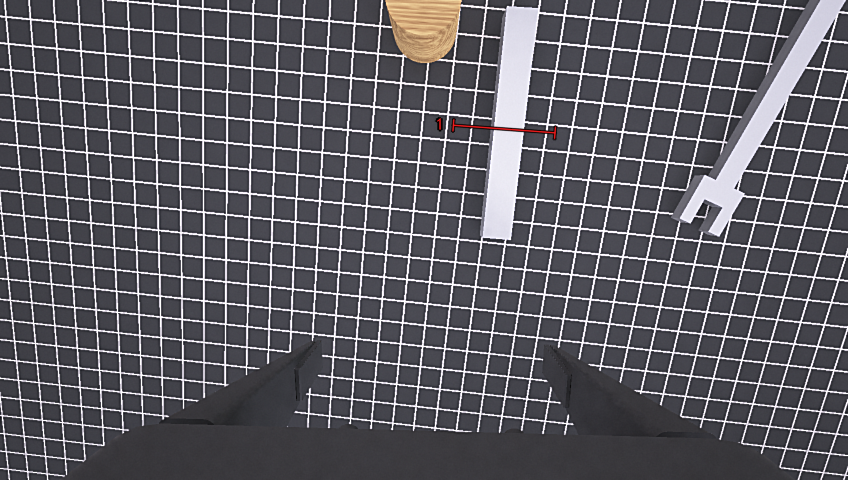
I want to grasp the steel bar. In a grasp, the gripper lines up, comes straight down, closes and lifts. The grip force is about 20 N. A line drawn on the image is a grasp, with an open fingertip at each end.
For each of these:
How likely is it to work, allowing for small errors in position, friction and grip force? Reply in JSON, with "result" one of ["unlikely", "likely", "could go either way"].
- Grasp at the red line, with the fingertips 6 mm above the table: {"result": "likely"}
